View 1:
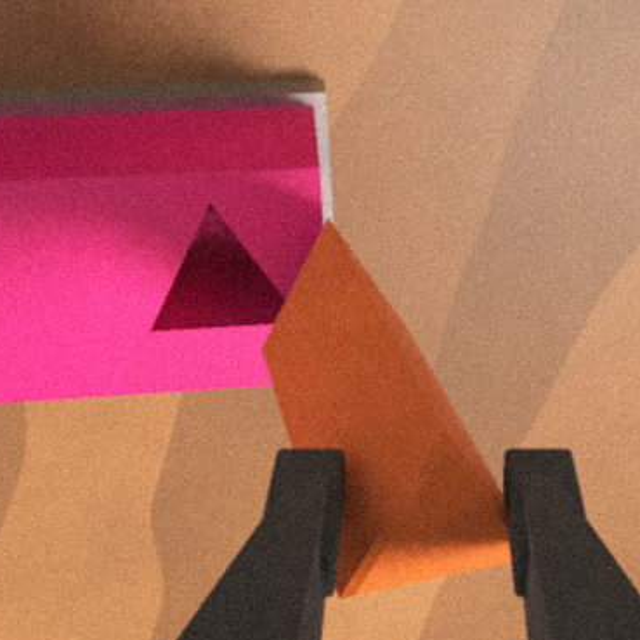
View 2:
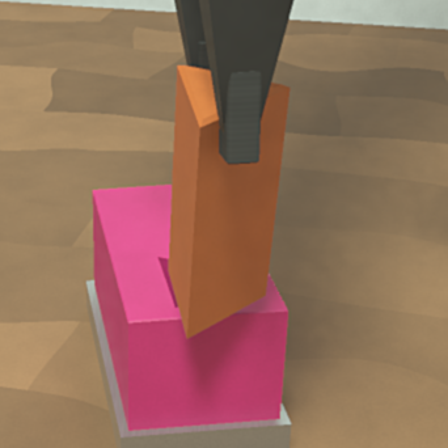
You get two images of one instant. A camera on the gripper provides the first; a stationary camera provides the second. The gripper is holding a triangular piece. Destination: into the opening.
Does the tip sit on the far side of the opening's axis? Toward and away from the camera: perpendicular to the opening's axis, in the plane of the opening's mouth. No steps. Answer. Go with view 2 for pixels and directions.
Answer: No
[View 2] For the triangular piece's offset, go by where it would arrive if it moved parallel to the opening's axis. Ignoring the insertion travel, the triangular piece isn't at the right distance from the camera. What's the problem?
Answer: It's too close to the camera.
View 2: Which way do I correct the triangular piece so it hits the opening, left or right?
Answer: left
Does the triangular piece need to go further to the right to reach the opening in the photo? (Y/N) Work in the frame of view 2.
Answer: N
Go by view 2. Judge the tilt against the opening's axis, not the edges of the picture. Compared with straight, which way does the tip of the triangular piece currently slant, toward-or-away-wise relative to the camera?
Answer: Away from the camera
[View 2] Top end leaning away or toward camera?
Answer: toward
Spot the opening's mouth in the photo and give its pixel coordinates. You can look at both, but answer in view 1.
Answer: x=221, y=287
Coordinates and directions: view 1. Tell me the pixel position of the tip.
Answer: x=331, y=297
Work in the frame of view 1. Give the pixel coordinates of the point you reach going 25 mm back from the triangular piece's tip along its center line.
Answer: x=360, y=357
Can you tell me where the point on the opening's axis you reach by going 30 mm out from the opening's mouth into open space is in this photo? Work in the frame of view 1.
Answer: x=212, y=361
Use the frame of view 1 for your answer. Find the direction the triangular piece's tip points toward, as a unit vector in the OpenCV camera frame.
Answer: [-0.29, -0.54, 0.79]
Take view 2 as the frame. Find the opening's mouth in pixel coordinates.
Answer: x=194, y=279
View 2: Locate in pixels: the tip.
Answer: x=206, y=303
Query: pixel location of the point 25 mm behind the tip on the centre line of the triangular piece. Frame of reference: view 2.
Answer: x=211, y=239
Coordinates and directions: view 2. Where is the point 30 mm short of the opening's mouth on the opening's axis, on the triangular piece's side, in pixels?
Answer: x=197, y=197
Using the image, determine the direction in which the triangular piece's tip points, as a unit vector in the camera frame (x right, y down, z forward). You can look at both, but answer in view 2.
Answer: [0.04, 0.80, 0.60]
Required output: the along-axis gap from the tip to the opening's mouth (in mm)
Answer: 5.0
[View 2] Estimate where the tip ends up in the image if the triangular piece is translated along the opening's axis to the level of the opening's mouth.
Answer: x=206, y=317
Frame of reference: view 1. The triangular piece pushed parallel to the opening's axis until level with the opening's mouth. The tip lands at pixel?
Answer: x=330, y=286
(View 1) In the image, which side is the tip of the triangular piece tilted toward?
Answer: Left
